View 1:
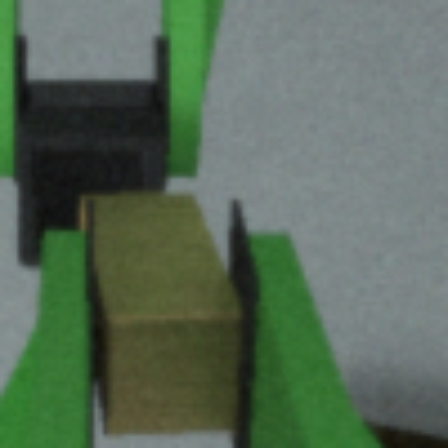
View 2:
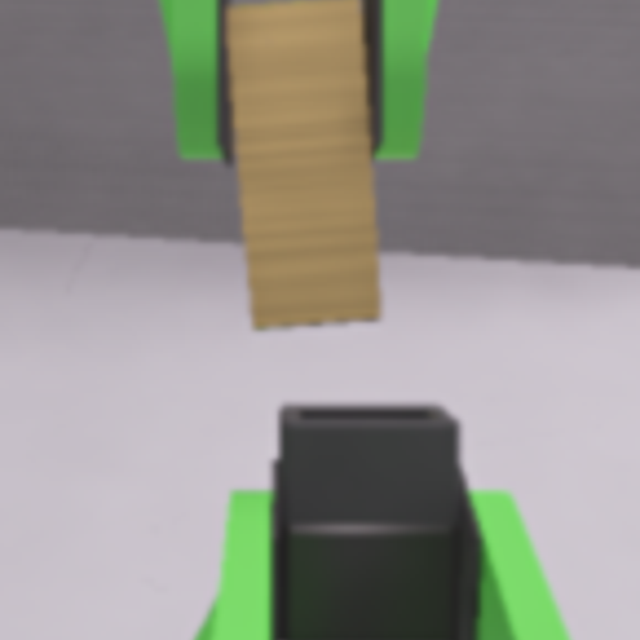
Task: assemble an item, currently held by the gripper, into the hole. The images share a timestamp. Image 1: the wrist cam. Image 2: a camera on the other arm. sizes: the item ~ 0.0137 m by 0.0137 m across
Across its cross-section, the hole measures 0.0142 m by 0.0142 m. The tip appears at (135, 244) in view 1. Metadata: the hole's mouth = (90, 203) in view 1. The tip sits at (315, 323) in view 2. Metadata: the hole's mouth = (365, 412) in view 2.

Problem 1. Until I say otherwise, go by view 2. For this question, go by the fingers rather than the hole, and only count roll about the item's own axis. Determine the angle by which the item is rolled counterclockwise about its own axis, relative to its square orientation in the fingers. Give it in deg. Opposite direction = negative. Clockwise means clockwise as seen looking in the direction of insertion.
0
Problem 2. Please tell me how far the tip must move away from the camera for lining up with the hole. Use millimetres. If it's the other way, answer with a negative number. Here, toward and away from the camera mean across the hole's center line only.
-1.1
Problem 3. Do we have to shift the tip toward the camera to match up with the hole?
Yes
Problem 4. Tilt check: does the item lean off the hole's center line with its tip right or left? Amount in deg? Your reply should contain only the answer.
5° right
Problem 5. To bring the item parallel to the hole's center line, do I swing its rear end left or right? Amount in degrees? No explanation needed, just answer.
5° right
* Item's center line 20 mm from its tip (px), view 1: (156, 317)
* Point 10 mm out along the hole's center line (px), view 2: (366, 320)
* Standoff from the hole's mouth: 9.7 mm
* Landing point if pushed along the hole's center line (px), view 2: (315, 411)
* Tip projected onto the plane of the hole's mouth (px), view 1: (132, 213)
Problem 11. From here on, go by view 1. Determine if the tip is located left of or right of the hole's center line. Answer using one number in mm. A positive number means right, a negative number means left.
5.3
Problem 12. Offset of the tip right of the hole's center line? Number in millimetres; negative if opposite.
5.3
